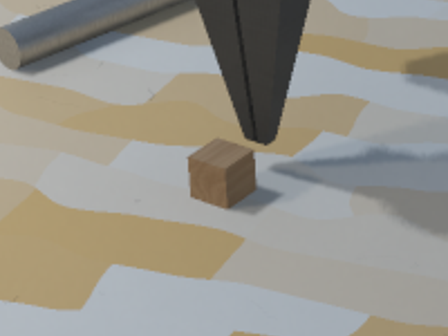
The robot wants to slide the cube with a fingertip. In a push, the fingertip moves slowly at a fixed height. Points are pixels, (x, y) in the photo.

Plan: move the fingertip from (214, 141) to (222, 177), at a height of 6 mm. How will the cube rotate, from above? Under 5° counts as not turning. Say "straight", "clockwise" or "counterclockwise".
straight
